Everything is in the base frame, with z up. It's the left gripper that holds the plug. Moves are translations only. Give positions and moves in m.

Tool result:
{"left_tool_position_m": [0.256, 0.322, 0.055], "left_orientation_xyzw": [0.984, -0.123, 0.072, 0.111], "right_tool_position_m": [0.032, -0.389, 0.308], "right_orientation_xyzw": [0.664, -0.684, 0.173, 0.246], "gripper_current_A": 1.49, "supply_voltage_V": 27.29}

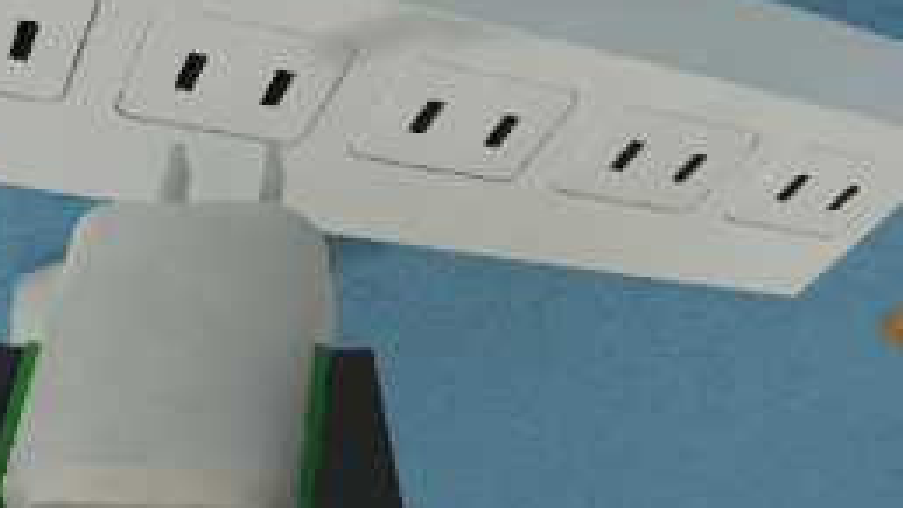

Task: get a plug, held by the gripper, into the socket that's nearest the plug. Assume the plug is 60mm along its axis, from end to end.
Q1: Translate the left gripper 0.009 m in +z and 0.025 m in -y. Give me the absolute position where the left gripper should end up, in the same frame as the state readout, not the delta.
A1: [0.256, 0.297, 0.064]

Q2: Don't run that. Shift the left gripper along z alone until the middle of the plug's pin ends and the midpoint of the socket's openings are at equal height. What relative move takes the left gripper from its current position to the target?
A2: [0.000, 0.000, -0.013]
